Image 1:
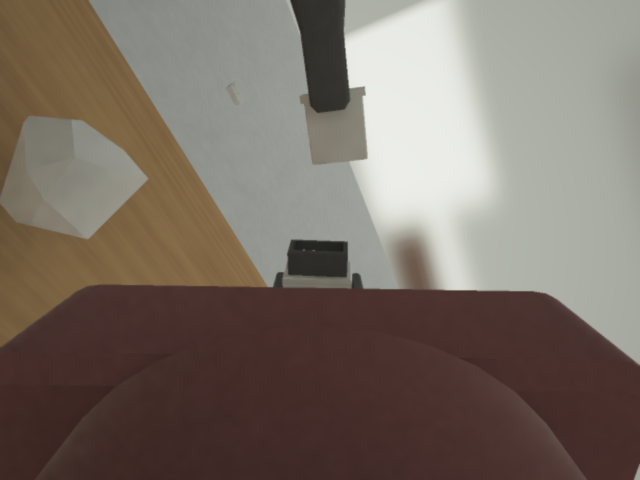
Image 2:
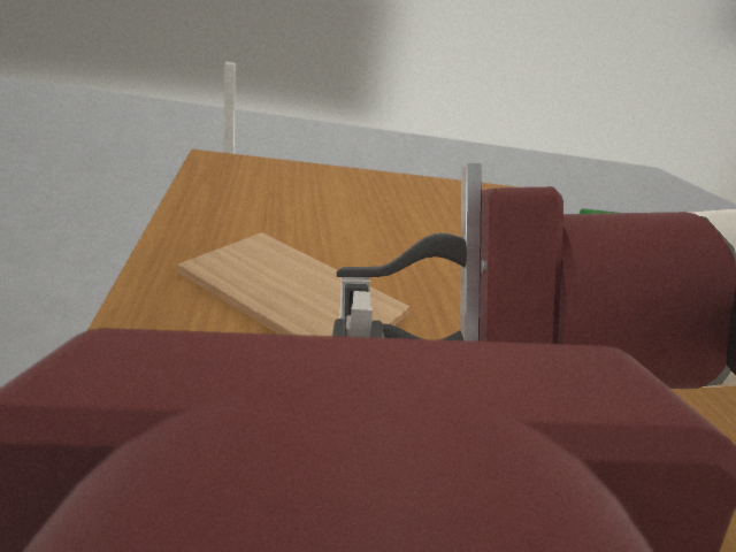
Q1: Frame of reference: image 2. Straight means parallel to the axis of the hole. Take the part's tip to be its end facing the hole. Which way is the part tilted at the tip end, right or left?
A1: Right
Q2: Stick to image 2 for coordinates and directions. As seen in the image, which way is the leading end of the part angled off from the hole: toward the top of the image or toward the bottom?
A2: top
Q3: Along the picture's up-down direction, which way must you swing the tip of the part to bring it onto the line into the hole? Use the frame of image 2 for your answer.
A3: Downward
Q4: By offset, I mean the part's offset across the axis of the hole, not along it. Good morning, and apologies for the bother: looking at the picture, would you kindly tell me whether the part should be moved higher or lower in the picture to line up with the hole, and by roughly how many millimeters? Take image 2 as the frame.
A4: Lower, by 6 mm
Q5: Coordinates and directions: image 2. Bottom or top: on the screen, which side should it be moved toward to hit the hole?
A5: bottom
